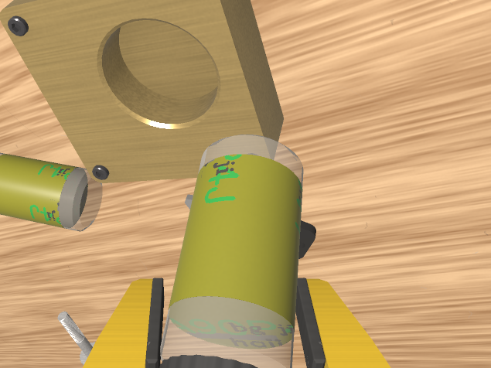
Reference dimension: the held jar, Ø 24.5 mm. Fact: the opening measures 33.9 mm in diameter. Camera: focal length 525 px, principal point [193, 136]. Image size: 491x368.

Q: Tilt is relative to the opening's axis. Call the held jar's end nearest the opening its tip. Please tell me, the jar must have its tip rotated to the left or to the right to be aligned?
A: To the right.
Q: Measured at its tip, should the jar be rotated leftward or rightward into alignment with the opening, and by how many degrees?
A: Rightward, 8°
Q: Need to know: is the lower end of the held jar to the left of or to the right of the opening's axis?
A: Right
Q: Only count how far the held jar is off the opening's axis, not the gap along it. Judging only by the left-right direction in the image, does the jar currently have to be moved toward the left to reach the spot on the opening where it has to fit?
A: Yes
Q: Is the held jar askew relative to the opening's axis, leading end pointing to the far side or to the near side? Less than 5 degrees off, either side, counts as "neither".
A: Near side
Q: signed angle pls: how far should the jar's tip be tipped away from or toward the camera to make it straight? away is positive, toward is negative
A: +7°
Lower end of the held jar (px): [252, 162]
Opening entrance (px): [157, 77]
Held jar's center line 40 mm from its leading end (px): [230, 323]
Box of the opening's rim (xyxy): [100, 22, 216, 126]
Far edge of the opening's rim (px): [143, 120]
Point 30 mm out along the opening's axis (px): [116, 147]
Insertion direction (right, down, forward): [0.27, -0.63, 0.73]
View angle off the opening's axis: 39 degrees
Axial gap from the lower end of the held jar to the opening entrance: 20.3 mm
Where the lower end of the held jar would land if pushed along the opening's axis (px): [266, 112]
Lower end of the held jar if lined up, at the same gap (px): [130, 122]
